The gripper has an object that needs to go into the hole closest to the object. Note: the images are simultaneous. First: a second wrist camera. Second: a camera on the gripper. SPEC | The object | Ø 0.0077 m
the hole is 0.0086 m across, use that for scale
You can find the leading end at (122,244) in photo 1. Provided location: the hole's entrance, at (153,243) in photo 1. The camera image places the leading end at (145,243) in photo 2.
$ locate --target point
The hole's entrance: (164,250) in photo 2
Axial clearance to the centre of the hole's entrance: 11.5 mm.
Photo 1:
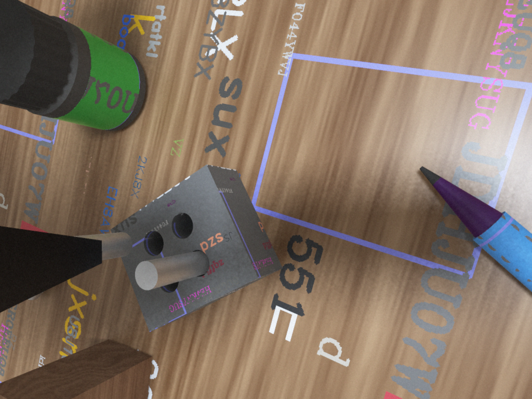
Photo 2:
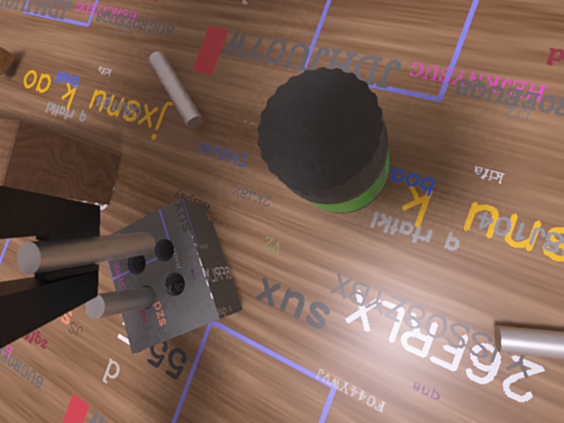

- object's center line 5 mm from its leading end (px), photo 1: (111,245)
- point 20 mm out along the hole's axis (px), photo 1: (106,249)
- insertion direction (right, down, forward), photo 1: [0.41, 0.01, 0.91]
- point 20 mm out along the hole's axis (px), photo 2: (125,250)
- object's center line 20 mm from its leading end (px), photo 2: (98,249)
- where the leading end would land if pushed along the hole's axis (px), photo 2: (166,243)
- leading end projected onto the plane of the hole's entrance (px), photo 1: (147,241)
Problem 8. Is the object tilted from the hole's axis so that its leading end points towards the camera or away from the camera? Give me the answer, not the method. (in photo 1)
away
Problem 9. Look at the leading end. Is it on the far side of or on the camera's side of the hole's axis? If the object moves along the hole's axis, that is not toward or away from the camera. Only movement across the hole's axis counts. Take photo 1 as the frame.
far side
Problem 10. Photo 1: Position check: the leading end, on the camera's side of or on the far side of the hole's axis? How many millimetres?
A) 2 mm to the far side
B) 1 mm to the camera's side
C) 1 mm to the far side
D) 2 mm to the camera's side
A
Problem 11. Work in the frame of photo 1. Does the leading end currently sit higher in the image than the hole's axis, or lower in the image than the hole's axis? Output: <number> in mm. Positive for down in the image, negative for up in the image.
-1
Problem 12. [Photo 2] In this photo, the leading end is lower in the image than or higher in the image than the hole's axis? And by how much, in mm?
2 mm higher
